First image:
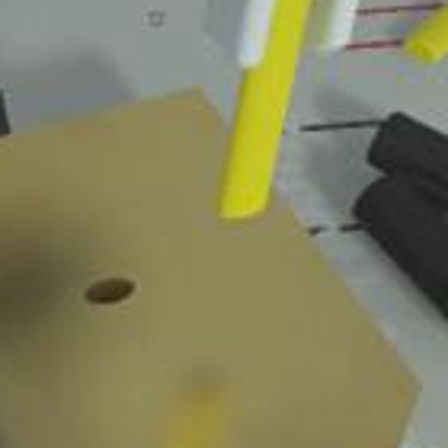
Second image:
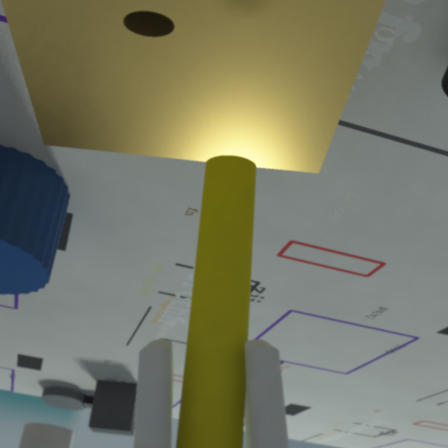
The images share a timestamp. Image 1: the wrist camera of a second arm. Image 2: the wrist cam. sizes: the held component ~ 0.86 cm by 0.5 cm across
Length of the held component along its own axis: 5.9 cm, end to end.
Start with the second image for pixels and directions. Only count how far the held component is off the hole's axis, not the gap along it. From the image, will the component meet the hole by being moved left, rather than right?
Yes
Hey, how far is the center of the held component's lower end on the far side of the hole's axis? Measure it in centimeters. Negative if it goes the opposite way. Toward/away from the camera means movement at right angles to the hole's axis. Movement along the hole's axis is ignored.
0.8
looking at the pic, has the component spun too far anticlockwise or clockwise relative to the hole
anticlockwise
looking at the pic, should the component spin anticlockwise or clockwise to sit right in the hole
clockwise
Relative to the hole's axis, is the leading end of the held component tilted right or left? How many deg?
0°
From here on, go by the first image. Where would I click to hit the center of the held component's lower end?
x=240, y=208
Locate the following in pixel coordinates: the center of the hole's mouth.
x=109, y=291
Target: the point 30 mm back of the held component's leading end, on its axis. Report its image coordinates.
x=271, y=58
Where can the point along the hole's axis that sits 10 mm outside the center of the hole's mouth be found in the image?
x=114, y=250
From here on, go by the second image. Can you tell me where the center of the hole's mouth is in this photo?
x=148, y=24
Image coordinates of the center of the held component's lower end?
x=231, y=162
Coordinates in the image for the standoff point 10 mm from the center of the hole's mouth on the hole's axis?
x=140, y=64
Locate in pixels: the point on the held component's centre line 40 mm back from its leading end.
x=213, y=398
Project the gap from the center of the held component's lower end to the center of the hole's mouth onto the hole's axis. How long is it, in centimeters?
2.2 cm
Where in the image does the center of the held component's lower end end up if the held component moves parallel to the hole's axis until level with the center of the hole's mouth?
x=238, y=71
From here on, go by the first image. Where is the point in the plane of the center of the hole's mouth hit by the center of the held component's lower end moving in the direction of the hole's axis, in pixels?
x=221, y=300
